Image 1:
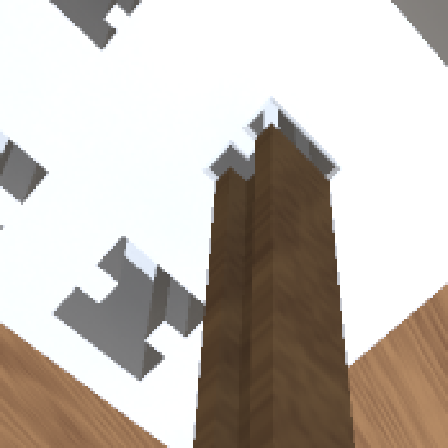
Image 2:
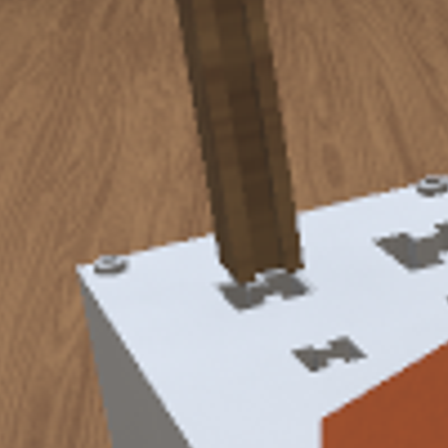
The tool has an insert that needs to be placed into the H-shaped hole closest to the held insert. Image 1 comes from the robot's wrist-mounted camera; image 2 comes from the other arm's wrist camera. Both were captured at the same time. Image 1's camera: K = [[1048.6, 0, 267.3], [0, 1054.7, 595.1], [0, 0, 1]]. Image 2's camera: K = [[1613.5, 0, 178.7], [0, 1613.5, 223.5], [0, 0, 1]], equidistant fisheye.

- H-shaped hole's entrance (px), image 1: (272, 169)
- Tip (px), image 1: (272, 179)
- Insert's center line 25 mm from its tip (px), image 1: (272, 265)
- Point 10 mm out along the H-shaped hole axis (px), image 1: (272, 199)
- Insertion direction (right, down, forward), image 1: [0.00, -0.70, 0.71]
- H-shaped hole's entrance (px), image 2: (264, 288)
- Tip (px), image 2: (261, 268)
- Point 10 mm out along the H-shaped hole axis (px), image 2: (256, 231)
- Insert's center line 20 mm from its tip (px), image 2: (243, 154)
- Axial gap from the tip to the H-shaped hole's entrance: 3.4 mm
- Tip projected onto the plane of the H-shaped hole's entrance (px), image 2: (264, 288)
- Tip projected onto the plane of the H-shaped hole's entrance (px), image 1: (272, 169)
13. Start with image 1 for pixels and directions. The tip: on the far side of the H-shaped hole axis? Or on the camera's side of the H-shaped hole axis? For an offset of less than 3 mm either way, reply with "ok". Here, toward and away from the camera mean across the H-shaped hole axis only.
ok
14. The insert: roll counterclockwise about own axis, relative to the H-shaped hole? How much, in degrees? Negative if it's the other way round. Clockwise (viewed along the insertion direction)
0
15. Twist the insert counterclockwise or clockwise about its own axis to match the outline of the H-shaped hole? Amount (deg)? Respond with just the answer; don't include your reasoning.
0°
